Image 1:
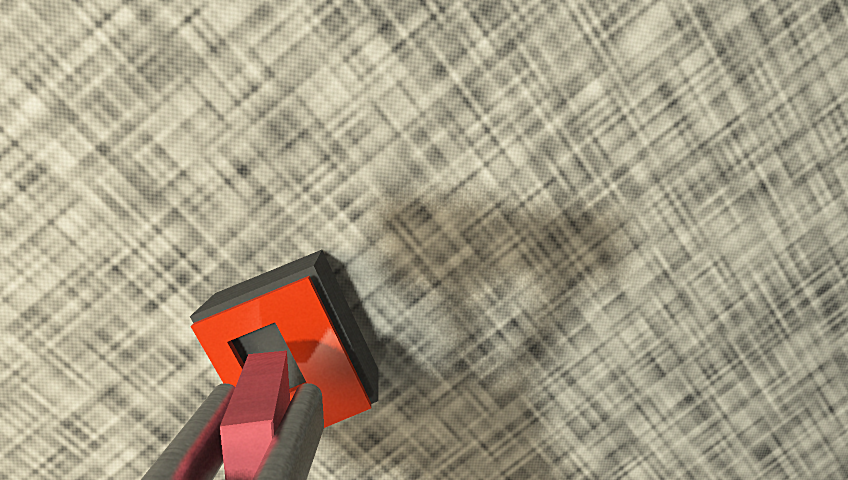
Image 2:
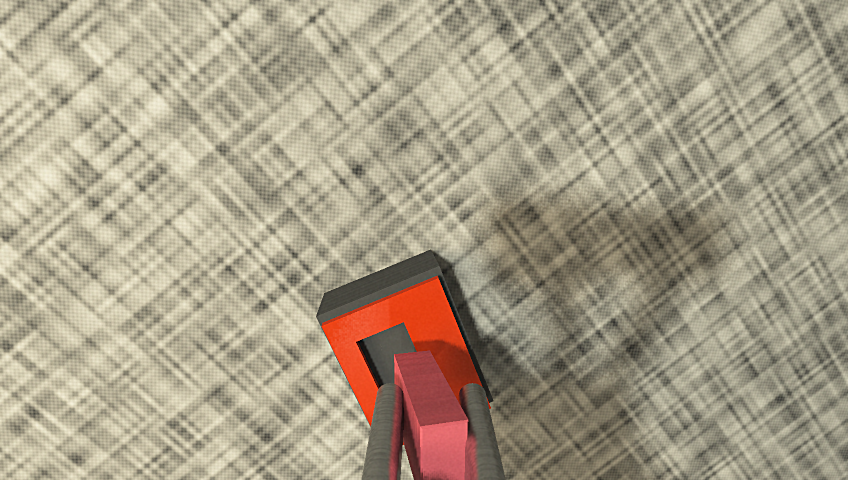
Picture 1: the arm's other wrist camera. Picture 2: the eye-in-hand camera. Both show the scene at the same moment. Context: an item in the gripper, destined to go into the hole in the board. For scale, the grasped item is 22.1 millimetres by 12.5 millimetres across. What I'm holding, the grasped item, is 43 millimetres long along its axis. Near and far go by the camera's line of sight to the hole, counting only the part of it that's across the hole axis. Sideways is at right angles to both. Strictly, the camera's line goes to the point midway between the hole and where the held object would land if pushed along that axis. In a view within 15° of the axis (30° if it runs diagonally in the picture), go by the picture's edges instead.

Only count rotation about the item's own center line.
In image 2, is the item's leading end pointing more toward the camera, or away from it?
away
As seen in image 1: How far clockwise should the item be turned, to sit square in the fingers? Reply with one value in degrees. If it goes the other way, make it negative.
0
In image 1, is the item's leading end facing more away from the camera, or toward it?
away
